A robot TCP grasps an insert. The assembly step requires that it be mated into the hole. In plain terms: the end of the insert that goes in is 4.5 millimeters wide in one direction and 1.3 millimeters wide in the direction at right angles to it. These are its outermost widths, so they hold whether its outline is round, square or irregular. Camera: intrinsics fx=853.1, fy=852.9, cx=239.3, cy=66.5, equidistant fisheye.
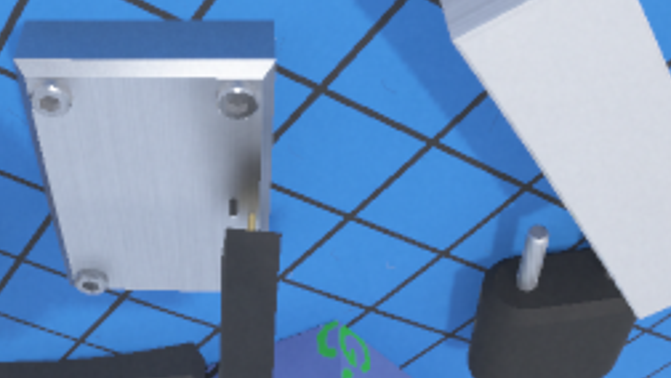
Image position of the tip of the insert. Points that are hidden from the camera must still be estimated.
(251, 221)

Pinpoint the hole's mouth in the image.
(233, 207)

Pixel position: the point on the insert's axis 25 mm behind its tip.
(246, 347)

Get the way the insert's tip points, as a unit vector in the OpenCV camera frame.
[0.04, -0.66, 0.75]

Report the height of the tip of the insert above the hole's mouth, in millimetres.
0.2 mm

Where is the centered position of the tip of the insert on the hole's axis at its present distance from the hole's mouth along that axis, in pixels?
(233, 208)

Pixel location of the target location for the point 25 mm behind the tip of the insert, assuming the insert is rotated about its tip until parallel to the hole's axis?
(251, 347)

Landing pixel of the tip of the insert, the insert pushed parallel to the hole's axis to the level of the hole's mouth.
(251, 220)

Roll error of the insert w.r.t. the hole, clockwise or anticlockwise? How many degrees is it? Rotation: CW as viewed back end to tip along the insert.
Can't tell exactly from this view: somewhere between 24.0° clockwise and 13.0° anticlockwise. A closer look or another angle would help.

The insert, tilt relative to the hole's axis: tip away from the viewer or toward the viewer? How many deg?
0.0°

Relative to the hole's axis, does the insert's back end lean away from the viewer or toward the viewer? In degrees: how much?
0.0°

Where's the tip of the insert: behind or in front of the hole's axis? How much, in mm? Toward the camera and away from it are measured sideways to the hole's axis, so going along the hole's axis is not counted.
behind, 3.5 mm

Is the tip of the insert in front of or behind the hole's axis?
behind

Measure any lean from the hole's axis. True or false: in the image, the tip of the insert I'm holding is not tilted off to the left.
True

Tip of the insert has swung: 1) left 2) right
2

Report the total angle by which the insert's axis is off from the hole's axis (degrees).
1.8°
